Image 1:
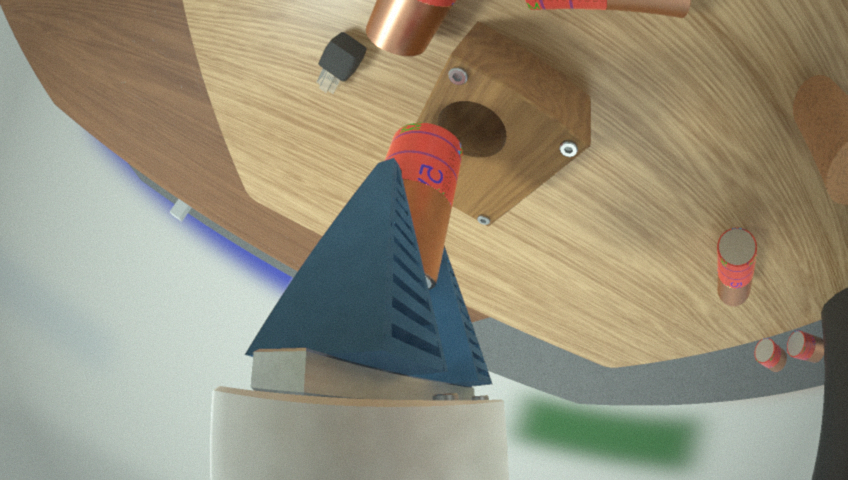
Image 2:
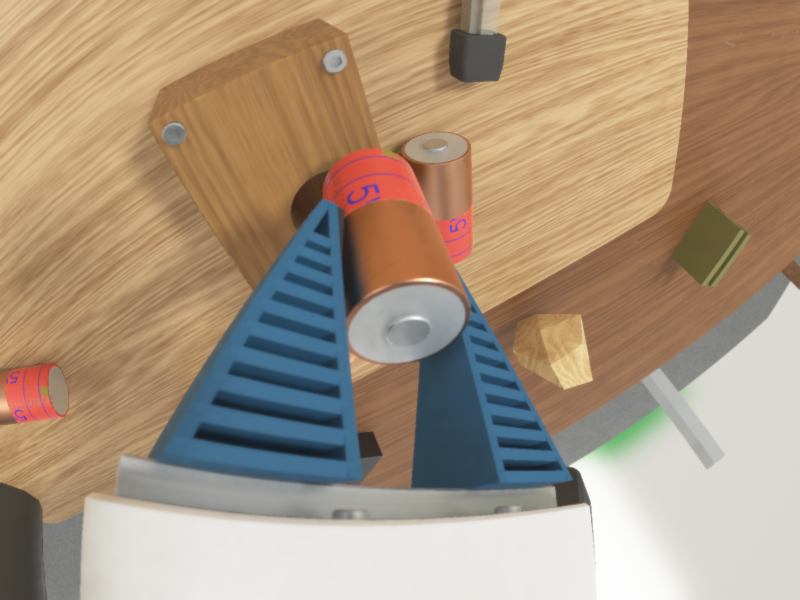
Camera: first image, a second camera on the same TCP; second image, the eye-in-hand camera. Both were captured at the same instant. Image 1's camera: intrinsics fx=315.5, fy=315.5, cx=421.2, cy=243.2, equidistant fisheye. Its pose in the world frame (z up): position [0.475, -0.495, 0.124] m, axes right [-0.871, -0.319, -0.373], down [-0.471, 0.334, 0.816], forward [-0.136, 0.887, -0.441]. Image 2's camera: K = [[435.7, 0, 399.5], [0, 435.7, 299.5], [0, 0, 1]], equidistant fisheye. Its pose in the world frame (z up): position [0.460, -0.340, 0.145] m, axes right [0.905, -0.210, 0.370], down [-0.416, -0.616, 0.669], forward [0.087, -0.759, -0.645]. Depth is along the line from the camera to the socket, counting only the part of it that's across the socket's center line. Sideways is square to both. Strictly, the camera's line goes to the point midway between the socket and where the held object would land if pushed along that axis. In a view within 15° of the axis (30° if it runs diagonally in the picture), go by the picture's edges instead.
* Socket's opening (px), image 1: [471, 130]
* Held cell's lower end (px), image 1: [427, 147]
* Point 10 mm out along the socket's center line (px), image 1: [463, 147]
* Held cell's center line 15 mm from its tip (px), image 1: [418, 179]
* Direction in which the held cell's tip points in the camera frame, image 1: [0.22, -0.89, 0.40]
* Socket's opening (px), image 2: [333, 207]
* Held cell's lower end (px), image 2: [369, 189]
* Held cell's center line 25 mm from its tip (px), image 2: [385, 246]
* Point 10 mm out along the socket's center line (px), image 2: [342, 225]
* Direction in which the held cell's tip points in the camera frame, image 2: [-0.20, -0.73, 0.66]
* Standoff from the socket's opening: 10.7 mm
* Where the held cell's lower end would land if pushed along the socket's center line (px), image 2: [358, 171]
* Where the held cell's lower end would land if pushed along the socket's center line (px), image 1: [437, 130]

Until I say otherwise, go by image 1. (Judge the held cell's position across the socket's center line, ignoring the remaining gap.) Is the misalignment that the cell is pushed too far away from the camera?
Yes

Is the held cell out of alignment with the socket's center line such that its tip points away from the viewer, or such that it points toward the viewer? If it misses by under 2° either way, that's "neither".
neither

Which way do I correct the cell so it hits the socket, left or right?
right

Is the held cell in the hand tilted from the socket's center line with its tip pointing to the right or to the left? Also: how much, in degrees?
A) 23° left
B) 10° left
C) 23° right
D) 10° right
B

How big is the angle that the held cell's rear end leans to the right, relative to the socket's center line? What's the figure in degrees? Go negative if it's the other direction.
10
